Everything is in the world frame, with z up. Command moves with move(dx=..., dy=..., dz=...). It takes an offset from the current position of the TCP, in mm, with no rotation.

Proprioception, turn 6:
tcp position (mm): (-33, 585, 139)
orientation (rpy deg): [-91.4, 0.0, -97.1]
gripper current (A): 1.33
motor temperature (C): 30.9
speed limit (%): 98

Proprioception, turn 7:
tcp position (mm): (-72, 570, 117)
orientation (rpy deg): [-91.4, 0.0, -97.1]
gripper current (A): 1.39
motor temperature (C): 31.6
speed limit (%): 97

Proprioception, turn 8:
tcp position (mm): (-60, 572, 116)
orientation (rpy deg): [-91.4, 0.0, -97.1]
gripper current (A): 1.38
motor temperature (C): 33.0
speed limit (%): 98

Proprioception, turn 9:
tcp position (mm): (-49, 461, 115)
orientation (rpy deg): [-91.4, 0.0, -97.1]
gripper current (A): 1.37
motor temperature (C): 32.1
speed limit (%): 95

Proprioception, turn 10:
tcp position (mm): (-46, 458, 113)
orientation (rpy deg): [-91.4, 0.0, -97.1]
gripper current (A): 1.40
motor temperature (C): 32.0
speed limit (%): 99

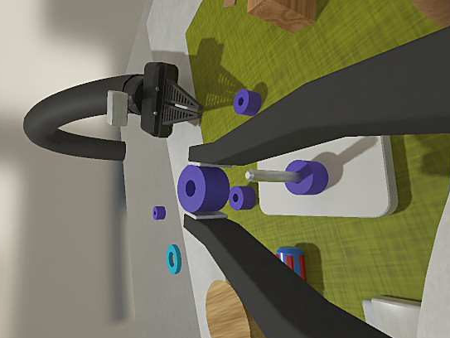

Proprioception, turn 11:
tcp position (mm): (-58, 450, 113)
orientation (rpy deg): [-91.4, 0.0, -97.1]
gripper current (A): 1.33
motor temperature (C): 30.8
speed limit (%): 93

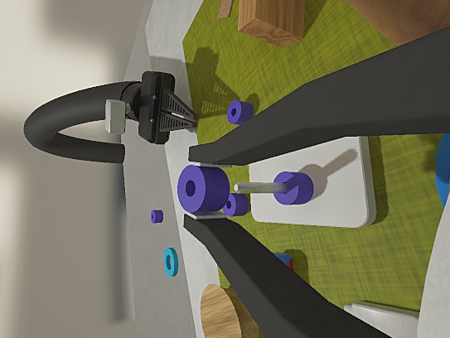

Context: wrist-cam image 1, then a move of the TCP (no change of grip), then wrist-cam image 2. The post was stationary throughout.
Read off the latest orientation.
[-91.4, 0.0, -97.1]

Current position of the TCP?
(-58, 450, 113)

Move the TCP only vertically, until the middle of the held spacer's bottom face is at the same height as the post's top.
move(dx=0, dy=0, dz=-27)
